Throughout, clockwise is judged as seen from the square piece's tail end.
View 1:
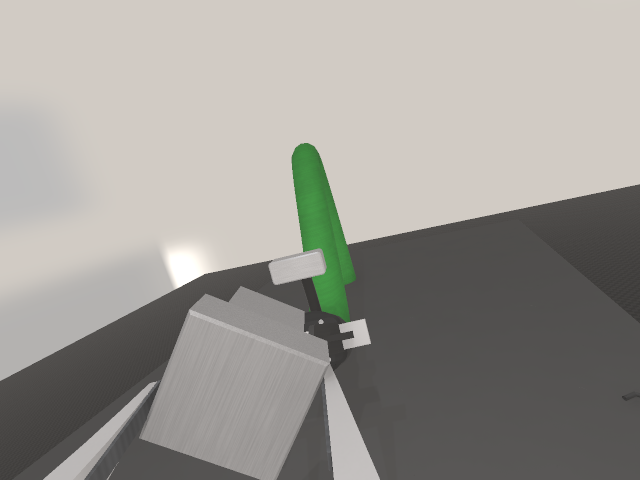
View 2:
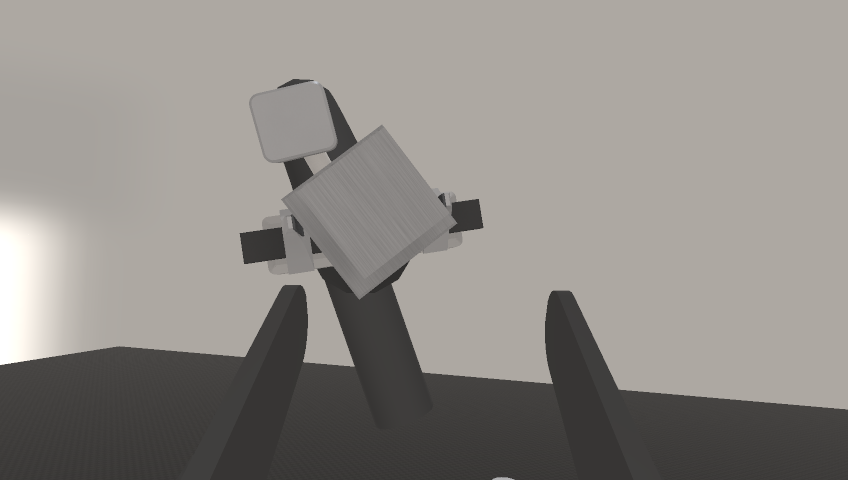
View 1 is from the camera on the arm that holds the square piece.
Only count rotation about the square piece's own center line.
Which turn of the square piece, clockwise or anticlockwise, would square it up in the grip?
anticlockwise
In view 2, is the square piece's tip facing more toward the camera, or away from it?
toward
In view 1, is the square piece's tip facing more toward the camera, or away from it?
away
